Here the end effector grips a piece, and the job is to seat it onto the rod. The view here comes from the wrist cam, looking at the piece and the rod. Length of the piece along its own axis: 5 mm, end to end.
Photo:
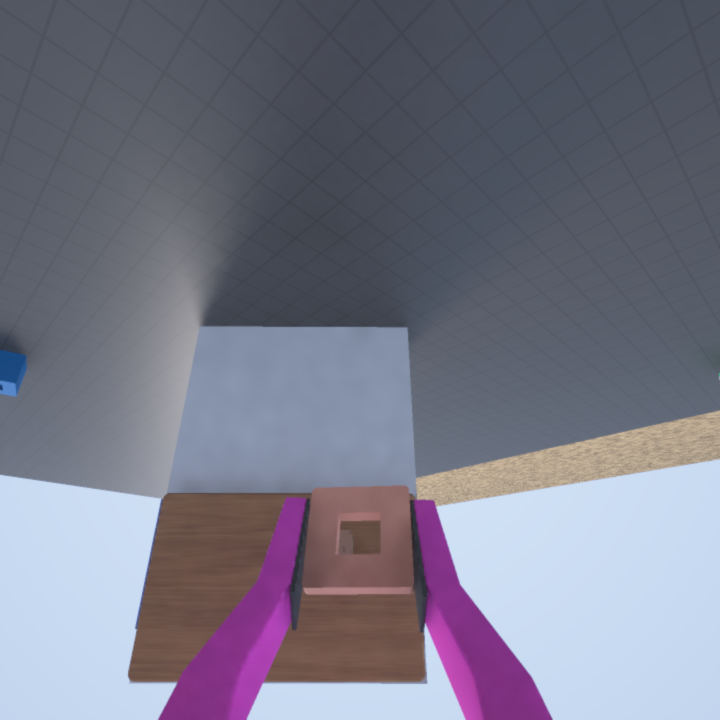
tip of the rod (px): [338, 544]
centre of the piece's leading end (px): [360, 540]
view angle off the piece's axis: 26°
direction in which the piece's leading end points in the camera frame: [0.10, 0.73, 0.67]
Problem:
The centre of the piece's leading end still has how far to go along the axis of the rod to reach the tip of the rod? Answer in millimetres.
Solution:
Can't tell exactly when looking along the axis: about 13 to 30 mm. A side view would help.
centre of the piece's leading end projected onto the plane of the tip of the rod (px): [359, 546]
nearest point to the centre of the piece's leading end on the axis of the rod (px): [336, 537]
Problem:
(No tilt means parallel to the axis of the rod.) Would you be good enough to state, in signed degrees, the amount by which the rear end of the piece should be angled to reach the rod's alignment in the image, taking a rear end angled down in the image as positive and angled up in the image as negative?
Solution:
+19°
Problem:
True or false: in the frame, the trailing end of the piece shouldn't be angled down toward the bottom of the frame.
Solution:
False
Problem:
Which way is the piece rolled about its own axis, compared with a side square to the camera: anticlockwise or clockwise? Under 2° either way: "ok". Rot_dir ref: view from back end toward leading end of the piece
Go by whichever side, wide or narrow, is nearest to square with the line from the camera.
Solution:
clockwise
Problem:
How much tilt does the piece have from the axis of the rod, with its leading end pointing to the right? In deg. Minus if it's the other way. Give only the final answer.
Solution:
6
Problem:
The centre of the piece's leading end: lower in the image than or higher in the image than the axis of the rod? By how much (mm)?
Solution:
lower, 0.8 mm
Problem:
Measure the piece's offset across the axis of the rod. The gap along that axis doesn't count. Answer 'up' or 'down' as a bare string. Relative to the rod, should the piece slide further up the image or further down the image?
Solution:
up
